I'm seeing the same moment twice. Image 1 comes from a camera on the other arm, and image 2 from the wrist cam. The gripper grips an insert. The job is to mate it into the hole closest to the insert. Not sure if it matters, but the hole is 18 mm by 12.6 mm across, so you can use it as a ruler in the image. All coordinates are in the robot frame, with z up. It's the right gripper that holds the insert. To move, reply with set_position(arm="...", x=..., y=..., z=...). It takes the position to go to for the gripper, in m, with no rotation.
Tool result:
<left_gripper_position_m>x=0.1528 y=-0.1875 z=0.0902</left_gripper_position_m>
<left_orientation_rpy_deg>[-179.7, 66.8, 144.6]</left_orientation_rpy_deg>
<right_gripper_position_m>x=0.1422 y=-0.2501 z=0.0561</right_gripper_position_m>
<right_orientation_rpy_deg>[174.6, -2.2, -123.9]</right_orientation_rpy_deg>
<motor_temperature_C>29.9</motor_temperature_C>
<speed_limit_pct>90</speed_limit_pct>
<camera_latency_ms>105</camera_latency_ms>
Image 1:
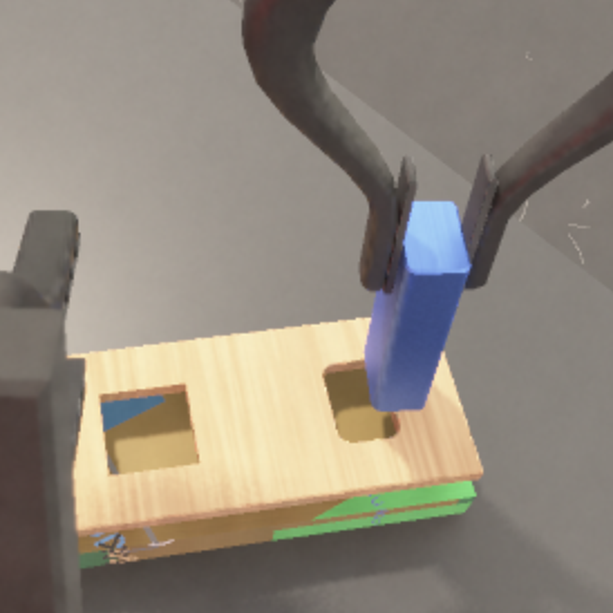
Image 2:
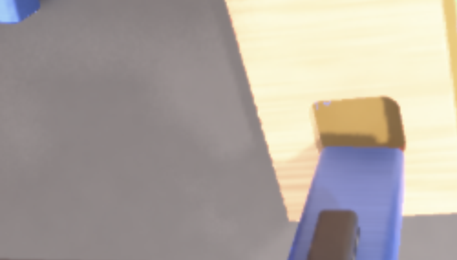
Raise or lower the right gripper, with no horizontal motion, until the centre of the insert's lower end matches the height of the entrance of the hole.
set_position(arm="right", x=0.1422, y=-0.2501, z=0.0505)
